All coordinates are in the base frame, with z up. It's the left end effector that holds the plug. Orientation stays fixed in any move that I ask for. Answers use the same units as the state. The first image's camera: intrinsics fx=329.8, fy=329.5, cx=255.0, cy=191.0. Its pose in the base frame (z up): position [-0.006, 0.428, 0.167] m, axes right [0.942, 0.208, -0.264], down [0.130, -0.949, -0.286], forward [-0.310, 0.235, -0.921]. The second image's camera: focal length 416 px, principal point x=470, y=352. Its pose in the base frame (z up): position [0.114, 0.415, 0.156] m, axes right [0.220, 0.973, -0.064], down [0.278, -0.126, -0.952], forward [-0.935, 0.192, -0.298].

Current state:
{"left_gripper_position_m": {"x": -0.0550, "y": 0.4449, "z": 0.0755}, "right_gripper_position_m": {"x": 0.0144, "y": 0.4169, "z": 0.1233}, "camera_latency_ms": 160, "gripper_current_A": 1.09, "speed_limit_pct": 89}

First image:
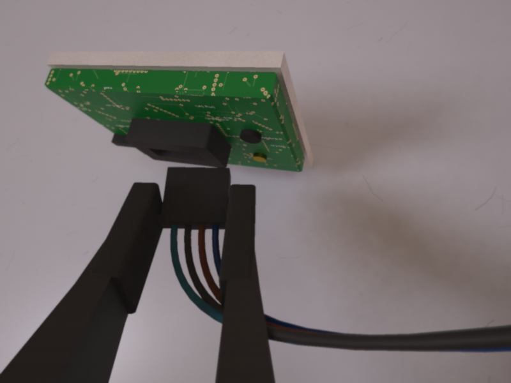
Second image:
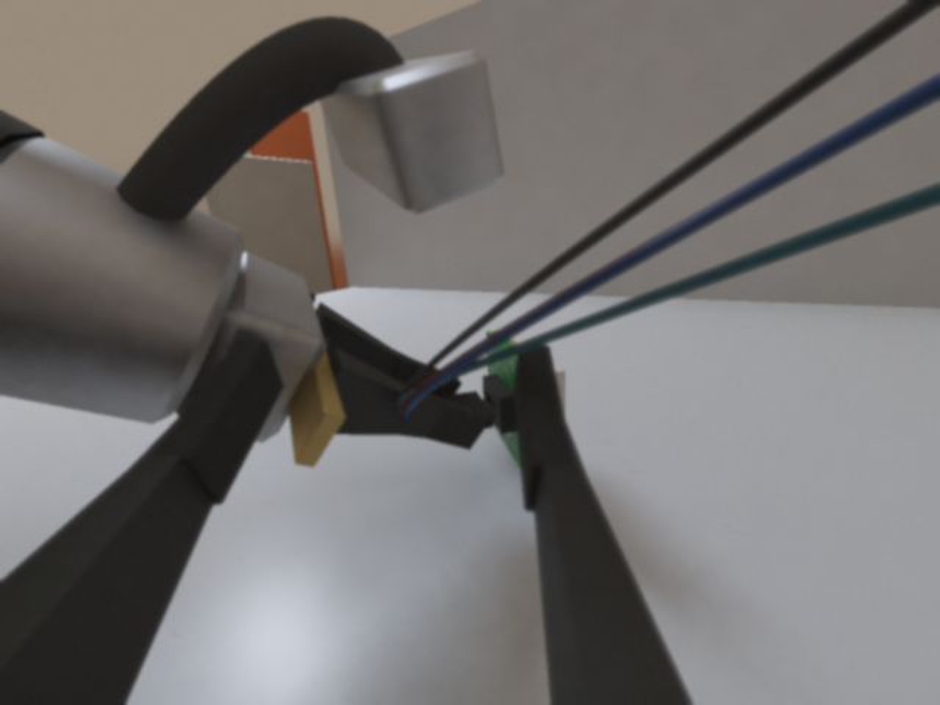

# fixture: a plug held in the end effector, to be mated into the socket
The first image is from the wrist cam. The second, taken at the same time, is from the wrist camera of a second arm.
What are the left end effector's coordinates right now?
{"x": -0.0550, "y": 0.4449, "z": 0.0755}
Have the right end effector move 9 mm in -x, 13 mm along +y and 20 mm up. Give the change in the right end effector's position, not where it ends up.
{"x": -0.0090, "y": 0.0130, "z": 0.0200}
